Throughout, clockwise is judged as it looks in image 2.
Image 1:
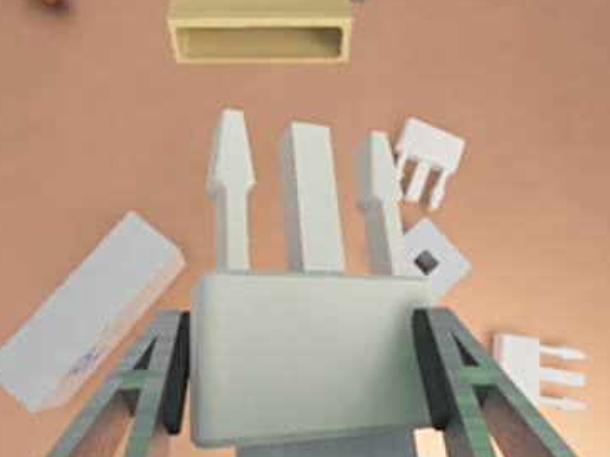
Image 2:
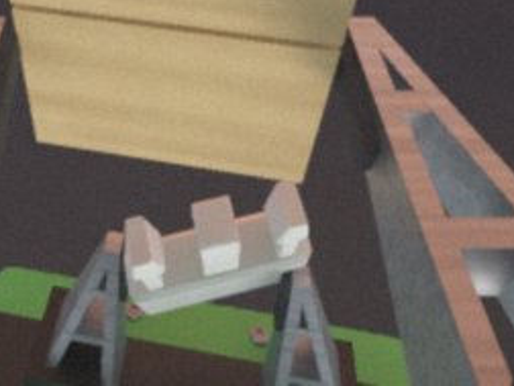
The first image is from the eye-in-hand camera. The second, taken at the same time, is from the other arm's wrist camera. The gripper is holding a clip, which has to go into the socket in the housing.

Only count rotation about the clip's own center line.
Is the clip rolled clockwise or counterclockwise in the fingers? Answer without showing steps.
Counterclockwise
